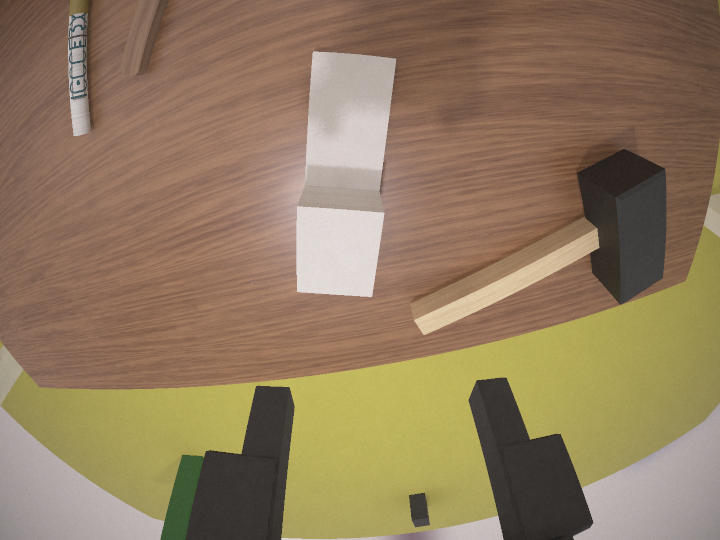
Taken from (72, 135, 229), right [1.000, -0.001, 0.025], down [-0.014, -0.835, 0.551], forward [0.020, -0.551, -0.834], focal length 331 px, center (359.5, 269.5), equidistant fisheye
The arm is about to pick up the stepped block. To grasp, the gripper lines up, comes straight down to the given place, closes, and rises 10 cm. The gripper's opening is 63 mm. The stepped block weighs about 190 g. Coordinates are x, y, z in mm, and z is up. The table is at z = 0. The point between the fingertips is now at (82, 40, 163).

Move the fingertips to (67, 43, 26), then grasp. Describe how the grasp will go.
It's held firmly, and lifts cleanly.

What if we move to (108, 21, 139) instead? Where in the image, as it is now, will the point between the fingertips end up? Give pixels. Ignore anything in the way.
(436, 372)

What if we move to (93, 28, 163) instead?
(412, 412)

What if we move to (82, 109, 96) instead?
(376, 140)

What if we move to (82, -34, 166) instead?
(376, 479)
